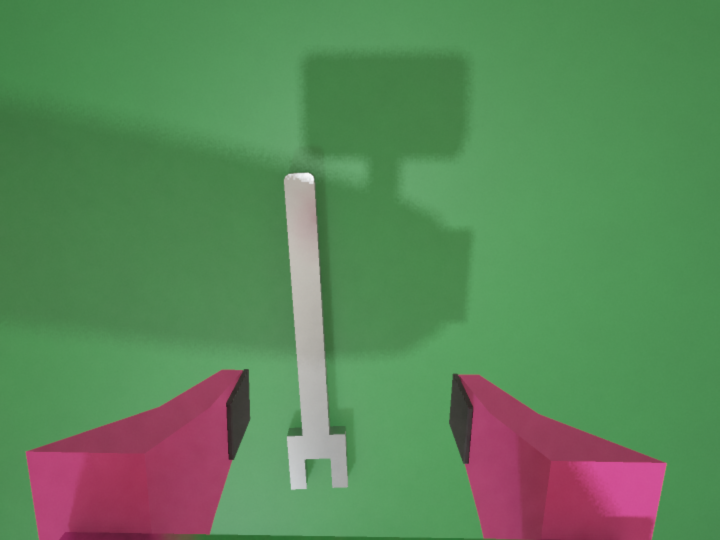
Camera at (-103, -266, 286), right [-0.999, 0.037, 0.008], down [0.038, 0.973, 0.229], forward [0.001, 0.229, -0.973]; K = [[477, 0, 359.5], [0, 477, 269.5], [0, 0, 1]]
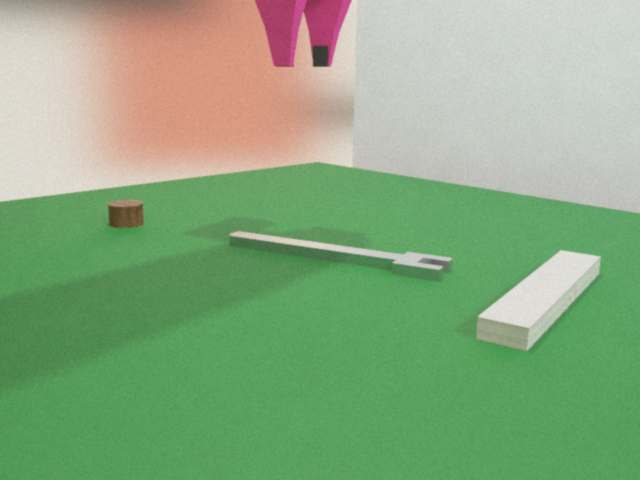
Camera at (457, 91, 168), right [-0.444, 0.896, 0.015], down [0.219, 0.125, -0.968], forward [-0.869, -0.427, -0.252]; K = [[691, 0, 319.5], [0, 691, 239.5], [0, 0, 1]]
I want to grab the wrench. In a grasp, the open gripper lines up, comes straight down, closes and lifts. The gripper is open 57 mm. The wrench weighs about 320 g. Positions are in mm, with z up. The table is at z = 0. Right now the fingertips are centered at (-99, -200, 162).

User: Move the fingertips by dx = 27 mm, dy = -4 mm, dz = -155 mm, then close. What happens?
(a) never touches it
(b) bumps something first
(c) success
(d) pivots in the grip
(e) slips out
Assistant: c

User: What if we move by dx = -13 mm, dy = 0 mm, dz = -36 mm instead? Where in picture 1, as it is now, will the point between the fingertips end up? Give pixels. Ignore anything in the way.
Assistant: (387, 345)

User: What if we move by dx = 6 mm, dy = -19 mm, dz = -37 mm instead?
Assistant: (333, 295)

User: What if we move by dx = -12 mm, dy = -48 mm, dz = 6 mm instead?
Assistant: (390, 231)

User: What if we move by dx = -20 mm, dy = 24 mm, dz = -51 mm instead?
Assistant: (405, 386)
